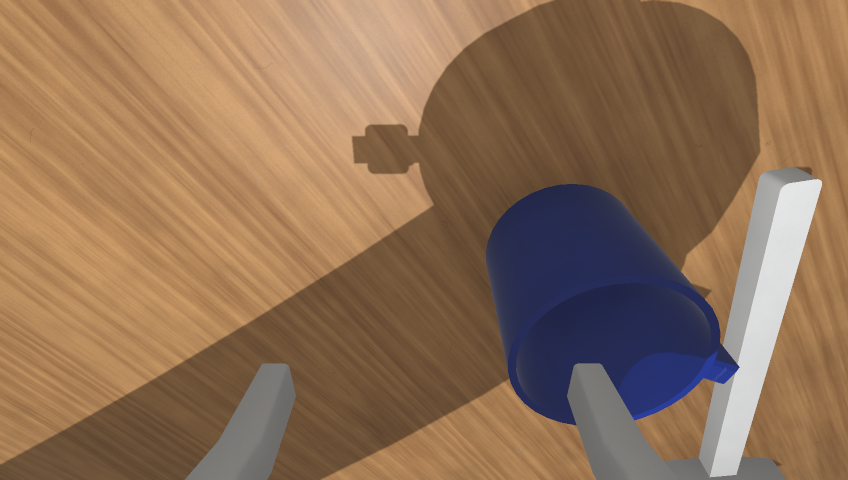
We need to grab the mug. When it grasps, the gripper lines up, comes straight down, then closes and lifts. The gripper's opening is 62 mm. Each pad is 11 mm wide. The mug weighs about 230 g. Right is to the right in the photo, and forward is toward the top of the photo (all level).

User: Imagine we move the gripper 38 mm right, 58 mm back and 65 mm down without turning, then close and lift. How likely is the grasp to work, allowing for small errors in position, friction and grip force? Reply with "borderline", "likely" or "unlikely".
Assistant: borderline
